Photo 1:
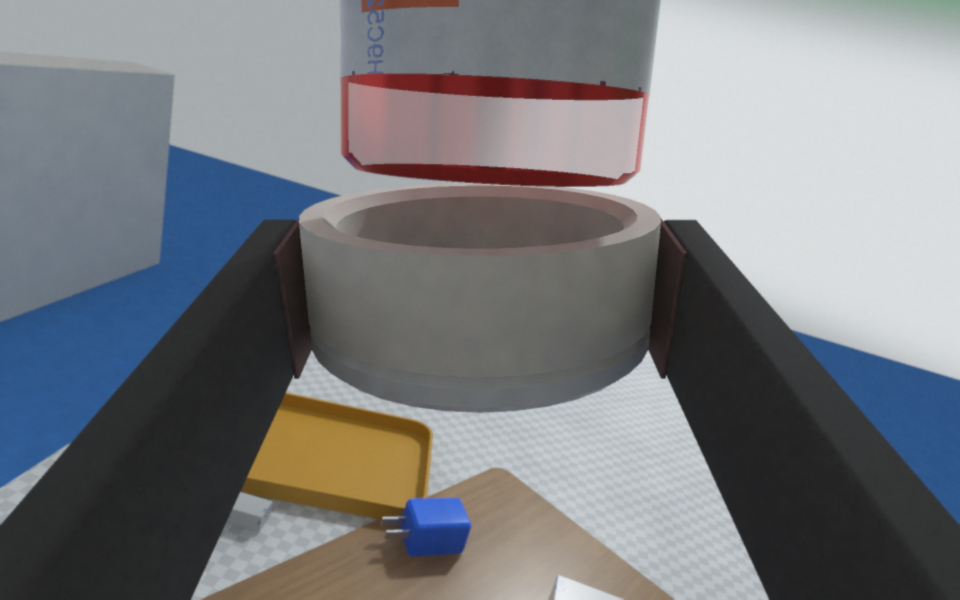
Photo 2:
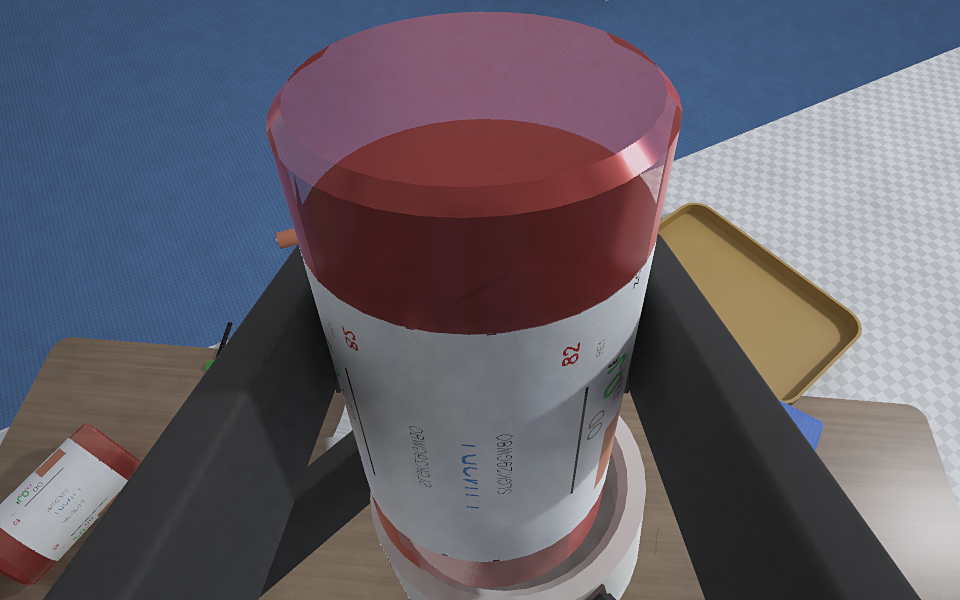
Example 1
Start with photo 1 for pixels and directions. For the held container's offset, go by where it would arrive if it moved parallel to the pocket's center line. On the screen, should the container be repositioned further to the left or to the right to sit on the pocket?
It should be repositioned further to the left.

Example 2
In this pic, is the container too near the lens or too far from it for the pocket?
Too near

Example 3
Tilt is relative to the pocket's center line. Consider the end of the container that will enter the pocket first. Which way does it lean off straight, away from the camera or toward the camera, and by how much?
Toward the camera, 4°

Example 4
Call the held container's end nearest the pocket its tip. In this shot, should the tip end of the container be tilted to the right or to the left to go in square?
It should be tilted to the right.

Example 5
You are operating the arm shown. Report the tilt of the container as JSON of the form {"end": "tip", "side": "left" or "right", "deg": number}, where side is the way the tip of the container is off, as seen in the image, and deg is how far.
{"end": "tip", "side": "left", "deg": 3}

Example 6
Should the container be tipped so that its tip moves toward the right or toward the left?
Its tip should move toward the right.
